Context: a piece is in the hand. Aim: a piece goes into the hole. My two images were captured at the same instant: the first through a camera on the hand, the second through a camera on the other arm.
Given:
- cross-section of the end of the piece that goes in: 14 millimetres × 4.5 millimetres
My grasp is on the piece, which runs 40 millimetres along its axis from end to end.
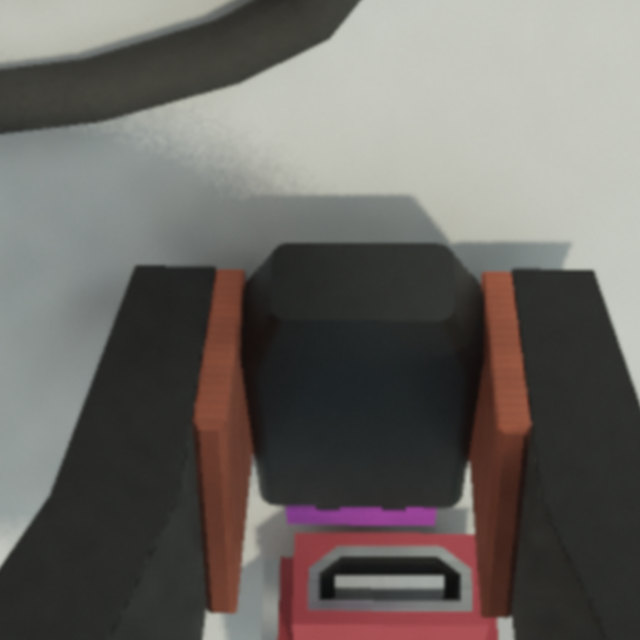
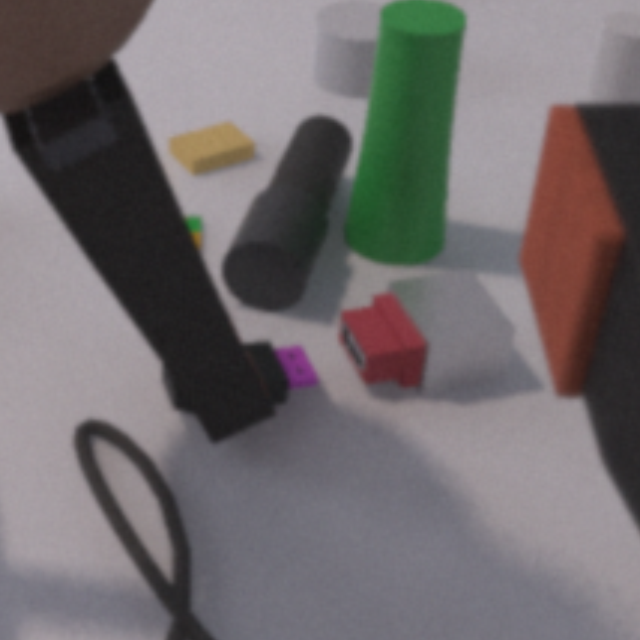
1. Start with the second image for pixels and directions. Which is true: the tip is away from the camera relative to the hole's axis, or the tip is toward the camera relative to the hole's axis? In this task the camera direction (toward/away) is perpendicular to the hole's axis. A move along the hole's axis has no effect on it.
toward
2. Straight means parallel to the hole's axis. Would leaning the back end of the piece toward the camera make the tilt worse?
Yes
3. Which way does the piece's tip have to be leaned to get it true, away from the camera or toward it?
Toward
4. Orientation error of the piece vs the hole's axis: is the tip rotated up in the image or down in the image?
down
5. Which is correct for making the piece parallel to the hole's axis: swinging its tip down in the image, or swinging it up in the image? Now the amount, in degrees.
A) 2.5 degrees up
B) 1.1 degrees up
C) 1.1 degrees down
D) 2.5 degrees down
A
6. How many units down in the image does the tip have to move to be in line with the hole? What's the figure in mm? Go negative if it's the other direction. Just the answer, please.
-3
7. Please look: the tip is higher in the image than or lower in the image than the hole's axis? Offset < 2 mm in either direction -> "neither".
lower
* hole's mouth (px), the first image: (389, 578)
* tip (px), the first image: (361, 504)
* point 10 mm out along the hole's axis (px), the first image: (392, 535)
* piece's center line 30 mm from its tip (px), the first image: (362, 347)
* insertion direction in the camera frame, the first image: [0.02, 0.47, 0.88]
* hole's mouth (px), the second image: (352, 347)
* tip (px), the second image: (309, 367)
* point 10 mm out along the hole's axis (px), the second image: (318, 353)
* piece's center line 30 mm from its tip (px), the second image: (203, 381)
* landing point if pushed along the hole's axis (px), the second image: (356, 359)
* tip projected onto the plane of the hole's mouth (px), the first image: (360, 564)
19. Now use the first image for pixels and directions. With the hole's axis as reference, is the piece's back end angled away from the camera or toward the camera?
toward
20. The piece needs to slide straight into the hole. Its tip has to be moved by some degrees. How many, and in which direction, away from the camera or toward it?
3.7 degrees, toward the camera.
